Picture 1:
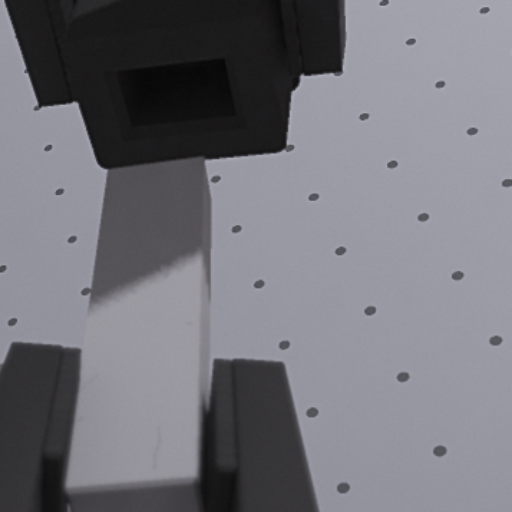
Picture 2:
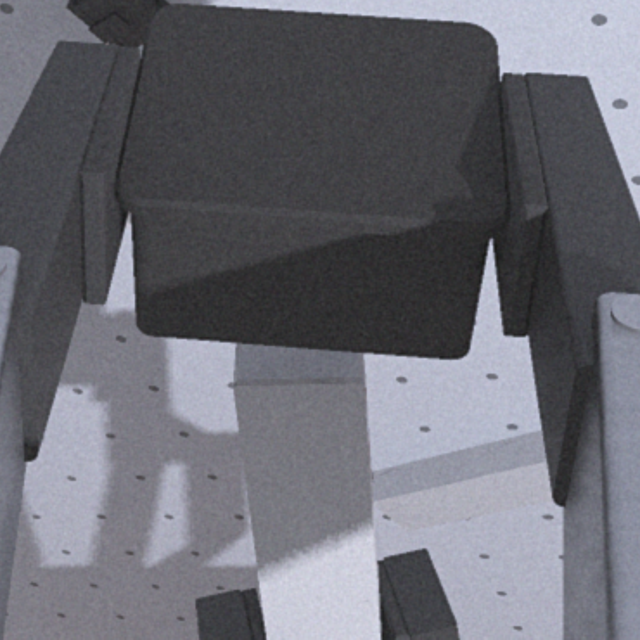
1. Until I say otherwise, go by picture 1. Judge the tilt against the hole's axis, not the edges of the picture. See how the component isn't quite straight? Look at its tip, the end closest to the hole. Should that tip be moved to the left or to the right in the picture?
Right
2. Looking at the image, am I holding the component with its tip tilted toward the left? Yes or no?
Yes
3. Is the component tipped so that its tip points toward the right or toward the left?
Its tip points toward the left.
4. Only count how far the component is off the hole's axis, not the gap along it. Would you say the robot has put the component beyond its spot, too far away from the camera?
Yes
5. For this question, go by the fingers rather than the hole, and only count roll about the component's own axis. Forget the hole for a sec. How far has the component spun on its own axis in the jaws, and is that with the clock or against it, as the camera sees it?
14 degrees against the clock
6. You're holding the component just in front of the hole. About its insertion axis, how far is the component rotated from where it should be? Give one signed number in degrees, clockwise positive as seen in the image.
+2°
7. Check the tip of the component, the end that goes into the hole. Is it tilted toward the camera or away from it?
Away from it
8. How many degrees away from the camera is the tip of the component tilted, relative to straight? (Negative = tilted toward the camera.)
8°
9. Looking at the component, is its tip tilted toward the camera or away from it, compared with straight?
away
